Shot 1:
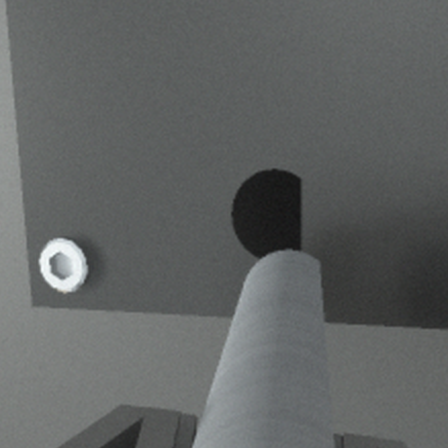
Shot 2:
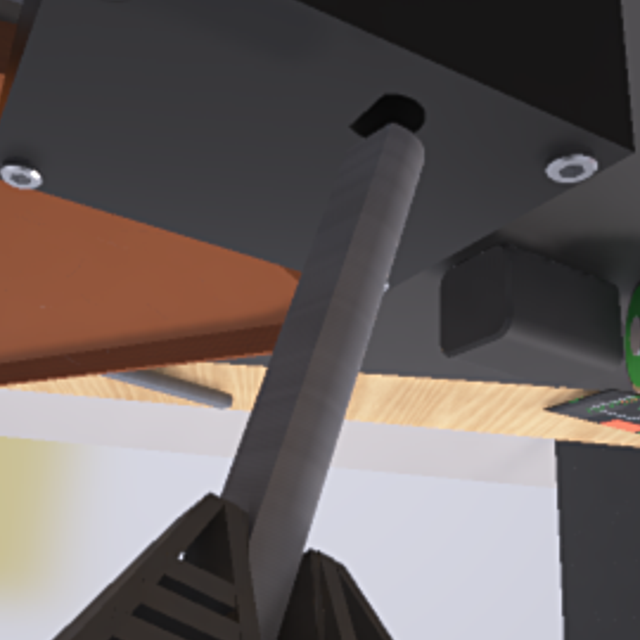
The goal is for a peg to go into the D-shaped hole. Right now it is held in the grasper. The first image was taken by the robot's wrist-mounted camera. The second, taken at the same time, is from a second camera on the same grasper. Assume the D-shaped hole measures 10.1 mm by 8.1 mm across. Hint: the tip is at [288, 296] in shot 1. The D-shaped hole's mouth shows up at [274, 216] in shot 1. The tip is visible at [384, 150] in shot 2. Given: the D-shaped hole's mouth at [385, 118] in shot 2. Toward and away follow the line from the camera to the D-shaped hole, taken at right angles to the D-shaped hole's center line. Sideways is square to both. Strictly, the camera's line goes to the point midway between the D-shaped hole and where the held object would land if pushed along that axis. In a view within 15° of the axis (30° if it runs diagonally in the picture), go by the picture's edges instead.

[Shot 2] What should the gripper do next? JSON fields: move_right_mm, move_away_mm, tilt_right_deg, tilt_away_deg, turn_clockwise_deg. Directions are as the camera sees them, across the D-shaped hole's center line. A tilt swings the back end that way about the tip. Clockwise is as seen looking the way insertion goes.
{"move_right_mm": 0.0, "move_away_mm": 8.0, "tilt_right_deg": 13, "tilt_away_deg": 8, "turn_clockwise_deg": -8}
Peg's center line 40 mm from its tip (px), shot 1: [278, 413]
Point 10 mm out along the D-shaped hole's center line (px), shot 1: [246, 228]
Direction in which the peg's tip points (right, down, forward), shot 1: [0.05, -0.33, 0.94]
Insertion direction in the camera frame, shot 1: [0.31, -0.32, 0.89]
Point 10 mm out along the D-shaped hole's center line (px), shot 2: [383, 184]
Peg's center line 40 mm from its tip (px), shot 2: [279, 462]
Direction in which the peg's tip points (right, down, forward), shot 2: [0.33, -0.84, 0.43]
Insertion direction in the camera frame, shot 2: [0.10, -0.93, 0.35]
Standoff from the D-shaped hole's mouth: 1.05 cm
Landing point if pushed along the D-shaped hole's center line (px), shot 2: [387, 77]
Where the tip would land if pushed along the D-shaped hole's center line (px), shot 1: [314, 278]
